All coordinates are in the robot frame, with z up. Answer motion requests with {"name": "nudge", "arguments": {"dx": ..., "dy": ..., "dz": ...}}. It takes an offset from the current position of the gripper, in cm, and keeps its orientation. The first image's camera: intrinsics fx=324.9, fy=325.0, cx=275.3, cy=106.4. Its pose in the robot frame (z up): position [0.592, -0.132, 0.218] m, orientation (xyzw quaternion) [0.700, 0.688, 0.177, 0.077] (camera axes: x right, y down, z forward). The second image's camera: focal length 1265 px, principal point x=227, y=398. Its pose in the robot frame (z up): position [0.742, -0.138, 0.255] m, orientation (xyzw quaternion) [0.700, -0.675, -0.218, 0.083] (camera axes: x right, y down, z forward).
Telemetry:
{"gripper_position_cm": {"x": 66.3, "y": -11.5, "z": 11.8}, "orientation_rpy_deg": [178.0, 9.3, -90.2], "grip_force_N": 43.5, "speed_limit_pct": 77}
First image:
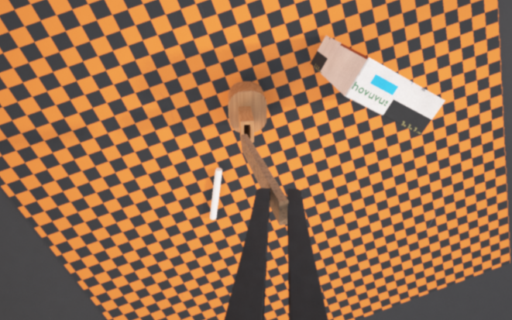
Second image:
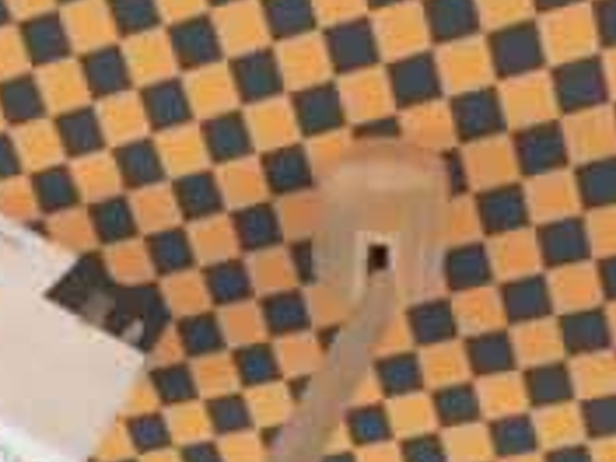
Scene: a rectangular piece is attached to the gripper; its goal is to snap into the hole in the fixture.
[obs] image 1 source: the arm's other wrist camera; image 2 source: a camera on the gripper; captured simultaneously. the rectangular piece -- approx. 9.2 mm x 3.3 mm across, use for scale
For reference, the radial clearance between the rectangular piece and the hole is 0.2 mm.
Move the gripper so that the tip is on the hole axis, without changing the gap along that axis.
{"name": "nudge", "arguments": {"dx": 0.0, "dy": 0.2, "dz": 0.0}}
